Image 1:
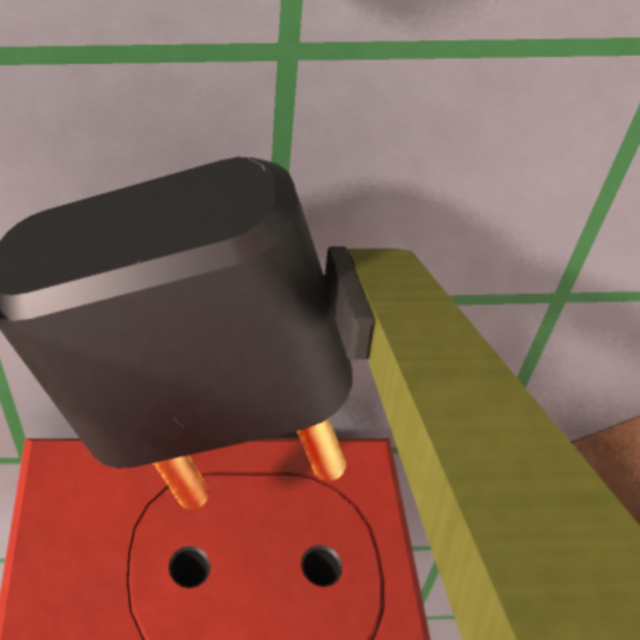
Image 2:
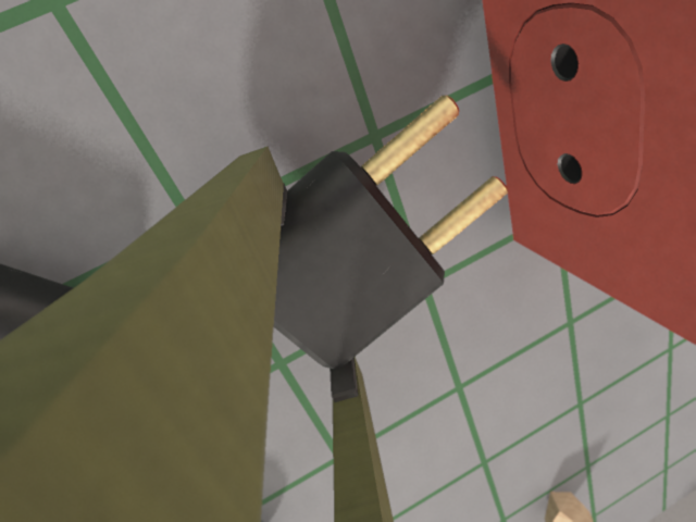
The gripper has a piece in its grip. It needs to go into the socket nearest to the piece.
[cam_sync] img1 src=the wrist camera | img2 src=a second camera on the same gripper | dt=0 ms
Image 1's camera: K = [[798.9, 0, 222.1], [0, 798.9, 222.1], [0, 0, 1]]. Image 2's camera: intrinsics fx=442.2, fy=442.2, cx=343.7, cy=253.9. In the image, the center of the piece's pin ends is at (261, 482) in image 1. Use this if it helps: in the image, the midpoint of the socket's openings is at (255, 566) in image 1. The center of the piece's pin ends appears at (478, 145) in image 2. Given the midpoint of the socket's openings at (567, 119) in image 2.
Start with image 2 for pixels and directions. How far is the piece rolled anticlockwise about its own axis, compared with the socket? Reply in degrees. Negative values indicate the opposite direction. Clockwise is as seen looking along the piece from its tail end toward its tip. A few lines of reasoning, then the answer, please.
Across its tip, its midline runs from (446, 93) to (505, 191)
Matched to the socket, that would run from (447, 93) to (505, 190)
So it's rolled about 1° anticlockwise
Answer: 1
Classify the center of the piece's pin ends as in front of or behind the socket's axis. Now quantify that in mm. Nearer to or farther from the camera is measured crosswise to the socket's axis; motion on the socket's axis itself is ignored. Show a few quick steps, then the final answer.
Image 2: tip at (478, 145), socket at (567, 119)
Image 1: tip at (261, 482), socket at (255, 566)
Let g be the gap along the axis, d the offset away from image 2's camera, and s the offset downward in image 2
s ≈ -2.2 mm
In image 2 it looks 14.3 mm out along the axis: 0.78 g + 0.62 d + 0.01 s = 14.3
In image 1 it looks -1.4 mm across the axis (right is positive): -0.64 d - 0.77 s = -1.4
Solving: g = 14.5 mm, d = 4.8 mm
Answer: Behind, 4.8 mm
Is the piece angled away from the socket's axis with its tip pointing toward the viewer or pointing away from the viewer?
Toward
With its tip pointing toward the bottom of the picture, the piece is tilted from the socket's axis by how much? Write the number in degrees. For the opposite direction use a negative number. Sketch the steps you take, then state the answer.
Tip at (478, 145)
30 mm back along its center line: (351, 253)
If it were straight, that would be at (327, 213)
The difference has a component of 47.9 px toward the bottom of the picture
At about 5.62 px/mm, that's 47.9 / 5.62 = 8.5 mm
Its tail end leans asin(8.5 / 30) = 16° that way, so its tip points toward the top of the picture
Answer: -16
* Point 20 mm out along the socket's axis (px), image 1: (269, 500)
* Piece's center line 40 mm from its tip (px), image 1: (158, 281)
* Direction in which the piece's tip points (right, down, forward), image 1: [0.30, 0.73, 0.62]
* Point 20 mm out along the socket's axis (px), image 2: (468, 163)
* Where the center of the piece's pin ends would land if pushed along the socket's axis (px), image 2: (545, 115)
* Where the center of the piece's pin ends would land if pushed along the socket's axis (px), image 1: (253, 530)
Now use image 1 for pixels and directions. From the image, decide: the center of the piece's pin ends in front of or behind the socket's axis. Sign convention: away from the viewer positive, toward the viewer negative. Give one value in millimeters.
5.1
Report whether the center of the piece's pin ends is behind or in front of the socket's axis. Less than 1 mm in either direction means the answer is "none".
Behind
